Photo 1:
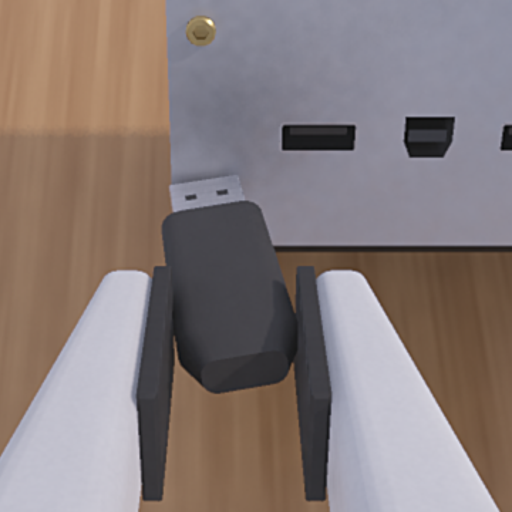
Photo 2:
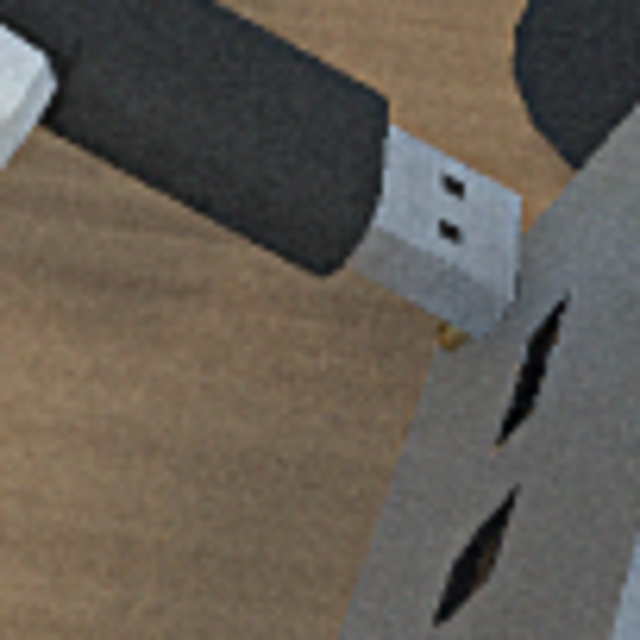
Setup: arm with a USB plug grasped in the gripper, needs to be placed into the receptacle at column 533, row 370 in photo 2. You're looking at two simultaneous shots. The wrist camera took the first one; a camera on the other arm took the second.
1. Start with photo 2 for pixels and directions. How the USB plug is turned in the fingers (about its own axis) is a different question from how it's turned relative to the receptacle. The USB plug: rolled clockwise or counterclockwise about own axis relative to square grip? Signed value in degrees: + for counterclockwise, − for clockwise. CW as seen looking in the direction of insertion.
6

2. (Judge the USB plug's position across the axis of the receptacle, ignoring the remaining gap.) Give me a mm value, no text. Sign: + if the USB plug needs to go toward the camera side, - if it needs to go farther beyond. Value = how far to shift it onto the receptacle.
21.1

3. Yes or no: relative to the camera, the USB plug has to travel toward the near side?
Yes

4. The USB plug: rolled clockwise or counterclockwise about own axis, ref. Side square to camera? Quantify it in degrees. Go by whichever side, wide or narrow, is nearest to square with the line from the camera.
Clockwise, 33°

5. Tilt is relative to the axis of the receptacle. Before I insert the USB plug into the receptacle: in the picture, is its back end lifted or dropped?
Dropped

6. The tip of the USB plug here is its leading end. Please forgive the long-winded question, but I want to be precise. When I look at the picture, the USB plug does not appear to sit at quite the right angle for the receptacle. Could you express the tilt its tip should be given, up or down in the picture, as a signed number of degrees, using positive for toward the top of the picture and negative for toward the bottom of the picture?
-5°

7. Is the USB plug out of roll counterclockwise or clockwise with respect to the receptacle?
Counterclockwise

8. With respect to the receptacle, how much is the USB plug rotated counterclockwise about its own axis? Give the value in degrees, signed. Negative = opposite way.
6

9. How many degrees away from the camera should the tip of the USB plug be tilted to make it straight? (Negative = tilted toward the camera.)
-6°

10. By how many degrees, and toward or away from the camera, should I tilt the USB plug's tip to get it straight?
6 degrees, toward the camera.
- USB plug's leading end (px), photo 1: (204, 190)
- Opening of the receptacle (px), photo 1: (318, 137)
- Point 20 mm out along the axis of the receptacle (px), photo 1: (329, 193)
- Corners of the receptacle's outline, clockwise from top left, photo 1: (281, 124), (356, 124), (354, 150), (281, 150)
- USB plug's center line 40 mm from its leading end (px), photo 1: (235, 328)
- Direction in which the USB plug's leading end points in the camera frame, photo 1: [-0.13, -0.45, 0.88]
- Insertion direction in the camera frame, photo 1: [0.00, -0.45, 0.89]
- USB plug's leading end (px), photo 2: (503, 268)
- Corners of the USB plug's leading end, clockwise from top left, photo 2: (523, 195), (517, 300), (482, 343), (489, 238)
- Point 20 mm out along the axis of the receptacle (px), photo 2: (280, 200)
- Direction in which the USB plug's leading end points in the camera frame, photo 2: [0.85, 0.50, 0.15]
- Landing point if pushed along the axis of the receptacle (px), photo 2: (514, 276)
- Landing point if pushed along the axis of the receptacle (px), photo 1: (204, 188)
